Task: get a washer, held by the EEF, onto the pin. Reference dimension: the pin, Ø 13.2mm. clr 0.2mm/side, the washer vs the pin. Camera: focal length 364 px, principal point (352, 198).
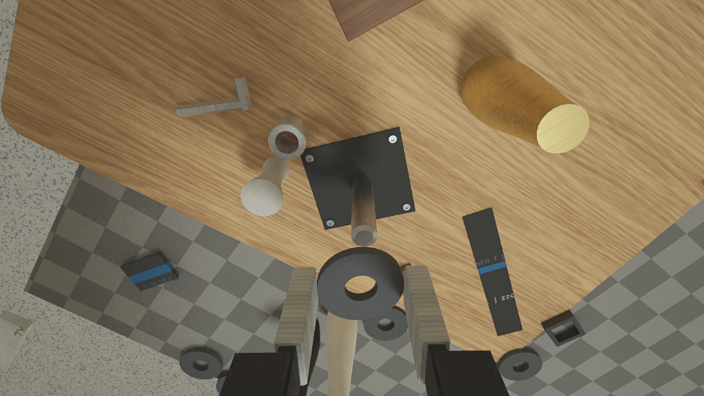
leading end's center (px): (359, 280)
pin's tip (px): (364, 238)
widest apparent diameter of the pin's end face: 18 px
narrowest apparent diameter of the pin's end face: 15 px
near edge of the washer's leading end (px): (358, 246)
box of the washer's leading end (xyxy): [317, 246, 402, 311]
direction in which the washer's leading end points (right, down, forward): [-0.08, -0.48, 0.87]
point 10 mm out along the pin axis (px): (364, 250)
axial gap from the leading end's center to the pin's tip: 32.5 mm
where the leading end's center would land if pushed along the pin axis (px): (359, 237)
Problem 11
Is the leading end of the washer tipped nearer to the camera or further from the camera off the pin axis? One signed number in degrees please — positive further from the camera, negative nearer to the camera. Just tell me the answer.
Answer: -2
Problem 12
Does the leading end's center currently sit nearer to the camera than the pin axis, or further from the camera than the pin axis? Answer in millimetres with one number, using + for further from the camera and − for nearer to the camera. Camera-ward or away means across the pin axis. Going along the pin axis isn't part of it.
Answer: -0.4
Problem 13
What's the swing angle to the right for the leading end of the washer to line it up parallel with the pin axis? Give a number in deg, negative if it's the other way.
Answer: 5
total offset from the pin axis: 2.6 mm
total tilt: 5 deg
